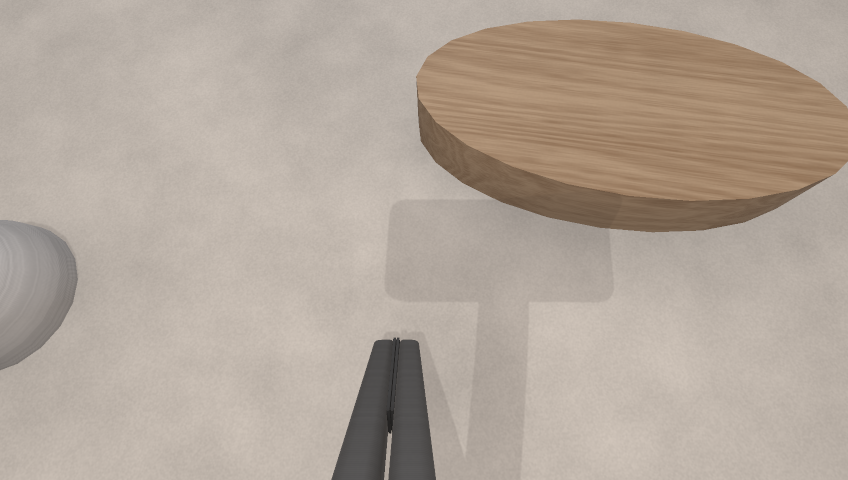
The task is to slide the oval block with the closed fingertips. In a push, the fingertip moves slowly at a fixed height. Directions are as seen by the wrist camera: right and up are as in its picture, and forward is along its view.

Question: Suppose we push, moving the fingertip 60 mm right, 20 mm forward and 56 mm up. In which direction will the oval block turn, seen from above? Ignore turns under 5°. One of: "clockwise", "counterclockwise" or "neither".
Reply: neither
